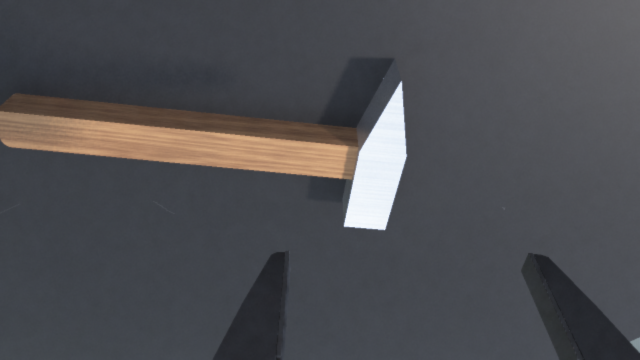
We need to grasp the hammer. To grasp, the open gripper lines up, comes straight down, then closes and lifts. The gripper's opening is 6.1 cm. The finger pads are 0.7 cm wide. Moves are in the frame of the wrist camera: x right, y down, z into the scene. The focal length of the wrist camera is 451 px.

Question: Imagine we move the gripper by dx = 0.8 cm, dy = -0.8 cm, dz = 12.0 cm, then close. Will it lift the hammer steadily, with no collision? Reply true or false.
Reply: true

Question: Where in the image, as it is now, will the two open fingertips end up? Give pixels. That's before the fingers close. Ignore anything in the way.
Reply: (320, 203) and (436, 204)

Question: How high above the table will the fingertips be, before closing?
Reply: 0.5 cm

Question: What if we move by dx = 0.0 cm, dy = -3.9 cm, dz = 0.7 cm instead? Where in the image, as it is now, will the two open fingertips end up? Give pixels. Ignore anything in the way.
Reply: (291, 115) and (513, 117)

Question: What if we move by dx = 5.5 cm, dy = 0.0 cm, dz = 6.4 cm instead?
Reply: (438, 231) and (590, 232)

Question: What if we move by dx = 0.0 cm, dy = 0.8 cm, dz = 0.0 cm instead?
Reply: (290, 291) and (524, 293)

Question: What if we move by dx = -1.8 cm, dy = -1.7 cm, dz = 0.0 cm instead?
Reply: (220, 193) and (454, 195)
